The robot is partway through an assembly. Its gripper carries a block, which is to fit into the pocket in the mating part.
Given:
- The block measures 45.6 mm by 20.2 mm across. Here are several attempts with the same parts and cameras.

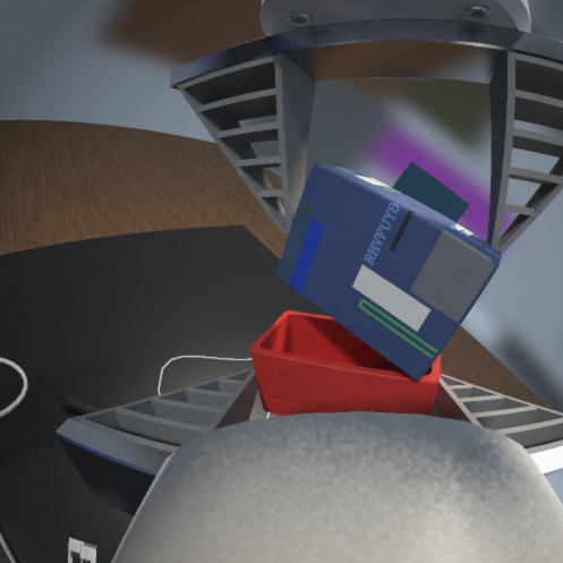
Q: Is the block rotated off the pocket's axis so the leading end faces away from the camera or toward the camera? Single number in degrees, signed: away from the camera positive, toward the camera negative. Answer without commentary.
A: 6
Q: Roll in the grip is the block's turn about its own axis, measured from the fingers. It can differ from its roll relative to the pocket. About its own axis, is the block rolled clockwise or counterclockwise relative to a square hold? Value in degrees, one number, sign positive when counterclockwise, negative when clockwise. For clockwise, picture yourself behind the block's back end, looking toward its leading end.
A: -18
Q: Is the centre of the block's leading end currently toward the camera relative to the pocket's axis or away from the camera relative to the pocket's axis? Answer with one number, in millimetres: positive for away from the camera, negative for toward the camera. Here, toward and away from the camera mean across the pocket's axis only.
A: 0.1
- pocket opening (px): [349, 340]

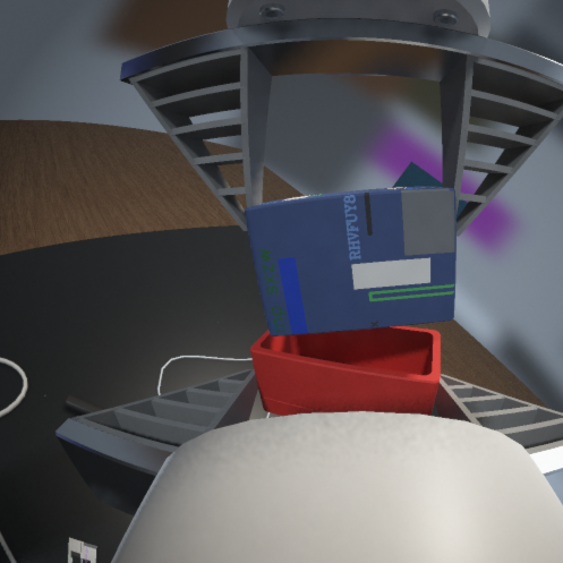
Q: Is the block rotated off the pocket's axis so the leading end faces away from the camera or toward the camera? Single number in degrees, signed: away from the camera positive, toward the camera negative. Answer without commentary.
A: -2
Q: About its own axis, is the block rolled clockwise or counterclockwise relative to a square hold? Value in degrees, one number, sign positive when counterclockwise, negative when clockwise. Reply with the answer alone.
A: 0
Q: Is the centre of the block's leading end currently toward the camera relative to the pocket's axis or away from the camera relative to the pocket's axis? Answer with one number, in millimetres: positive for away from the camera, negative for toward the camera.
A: 0.6
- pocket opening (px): [349, 340]

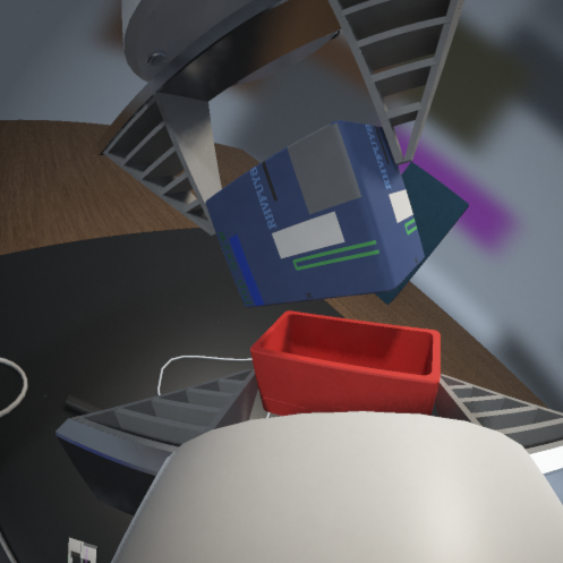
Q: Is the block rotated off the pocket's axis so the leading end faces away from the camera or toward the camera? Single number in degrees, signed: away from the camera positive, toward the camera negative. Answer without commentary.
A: -7
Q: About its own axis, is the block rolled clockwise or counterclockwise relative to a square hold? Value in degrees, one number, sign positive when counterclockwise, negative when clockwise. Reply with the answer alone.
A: -16
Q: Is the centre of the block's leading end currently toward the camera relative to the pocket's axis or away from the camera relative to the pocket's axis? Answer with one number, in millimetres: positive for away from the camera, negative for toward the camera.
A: -2.2
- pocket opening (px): [349, 340]

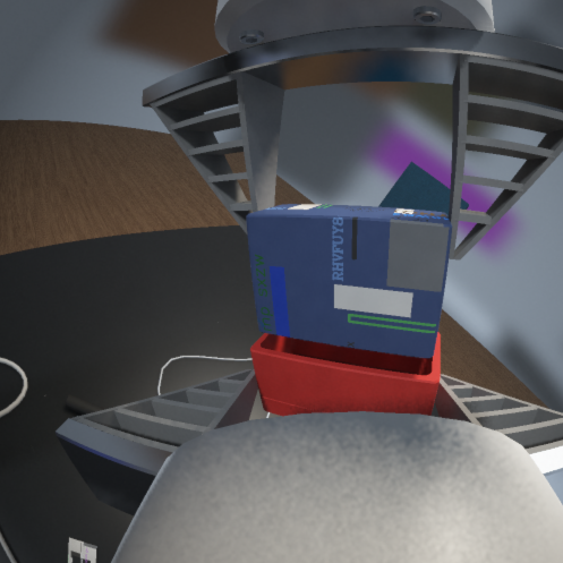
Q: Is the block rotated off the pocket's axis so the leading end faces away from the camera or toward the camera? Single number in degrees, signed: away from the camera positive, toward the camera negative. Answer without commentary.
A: 0
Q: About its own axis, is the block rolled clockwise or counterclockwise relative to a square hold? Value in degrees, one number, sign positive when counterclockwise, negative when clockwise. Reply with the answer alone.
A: 0
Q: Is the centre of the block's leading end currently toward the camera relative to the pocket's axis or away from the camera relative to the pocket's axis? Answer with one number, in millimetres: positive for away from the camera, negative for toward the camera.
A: 0.0
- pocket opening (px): [349, 340]

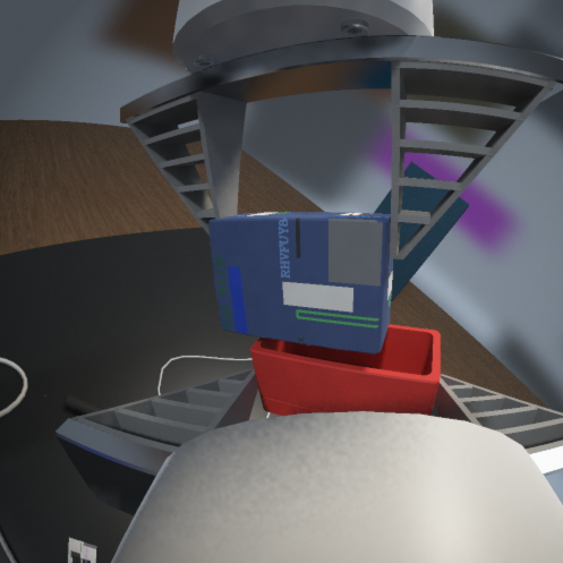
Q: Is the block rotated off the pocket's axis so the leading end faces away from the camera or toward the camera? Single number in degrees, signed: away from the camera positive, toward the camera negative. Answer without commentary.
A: -4
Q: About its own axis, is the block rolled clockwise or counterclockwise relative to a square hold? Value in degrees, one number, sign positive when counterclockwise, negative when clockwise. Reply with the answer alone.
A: 0
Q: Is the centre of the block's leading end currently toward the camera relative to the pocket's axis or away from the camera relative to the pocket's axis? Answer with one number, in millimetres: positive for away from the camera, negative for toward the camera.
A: 3.8
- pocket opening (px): [349, 340]

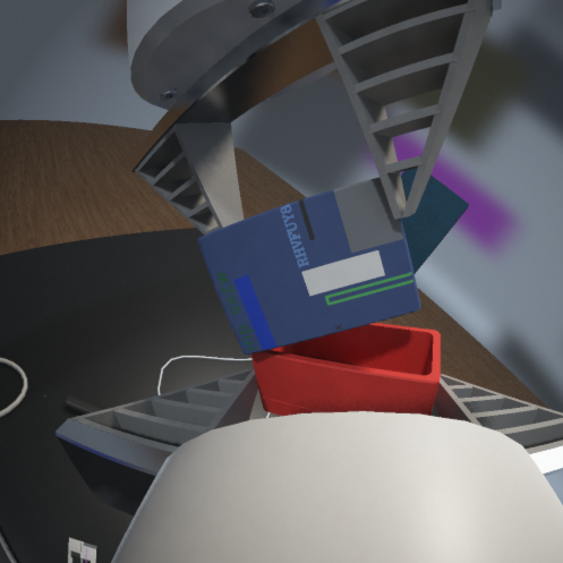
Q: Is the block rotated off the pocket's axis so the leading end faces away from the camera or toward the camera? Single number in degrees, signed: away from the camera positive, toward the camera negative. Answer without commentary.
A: -6
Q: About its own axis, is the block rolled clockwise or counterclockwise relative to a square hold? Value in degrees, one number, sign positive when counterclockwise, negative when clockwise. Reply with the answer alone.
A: 27
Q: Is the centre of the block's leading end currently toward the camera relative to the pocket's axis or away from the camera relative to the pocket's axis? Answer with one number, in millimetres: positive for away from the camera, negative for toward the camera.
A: -0.5
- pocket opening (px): [349, 340]

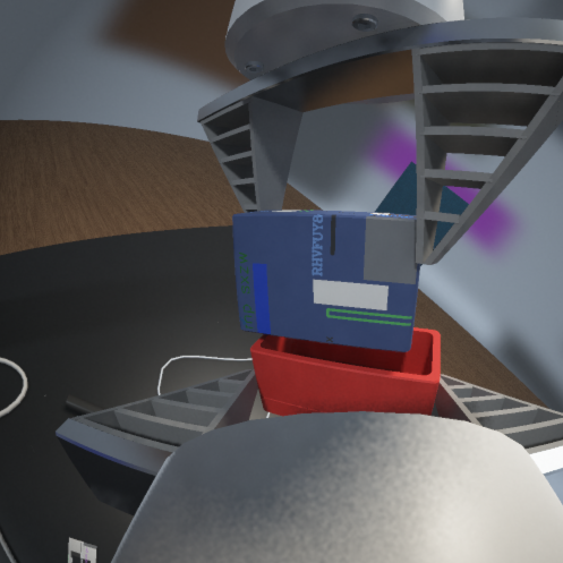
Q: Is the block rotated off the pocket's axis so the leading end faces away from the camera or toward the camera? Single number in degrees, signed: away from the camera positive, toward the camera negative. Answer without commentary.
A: -5
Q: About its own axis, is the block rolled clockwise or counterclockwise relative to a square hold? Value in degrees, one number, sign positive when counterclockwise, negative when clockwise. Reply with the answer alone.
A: 24
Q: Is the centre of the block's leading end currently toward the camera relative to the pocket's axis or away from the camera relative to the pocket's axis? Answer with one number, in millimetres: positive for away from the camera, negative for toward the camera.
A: 2.2
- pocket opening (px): [349, 340]

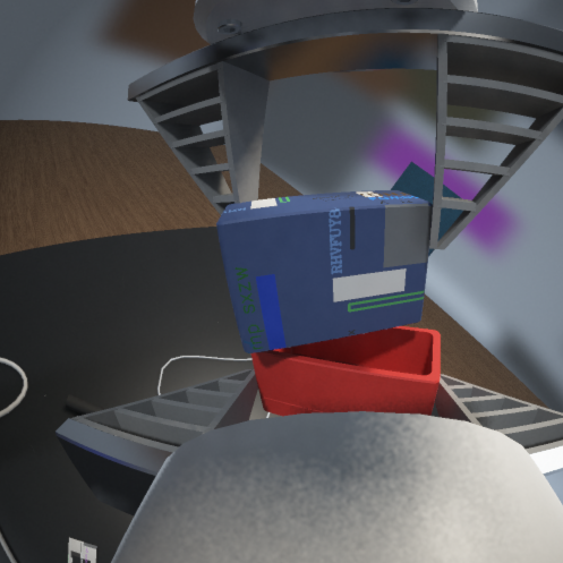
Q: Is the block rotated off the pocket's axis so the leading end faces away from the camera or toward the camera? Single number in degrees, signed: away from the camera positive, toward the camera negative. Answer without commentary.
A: 5
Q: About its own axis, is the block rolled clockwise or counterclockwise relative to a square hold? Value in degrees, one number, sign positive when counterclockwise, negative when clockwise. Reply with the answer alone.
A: 32
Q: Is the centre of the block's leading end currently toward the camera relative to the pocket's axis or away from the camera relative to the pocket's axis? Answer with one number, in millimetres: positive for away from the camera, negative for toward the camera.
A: 0.4
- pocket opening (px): [349, 340]
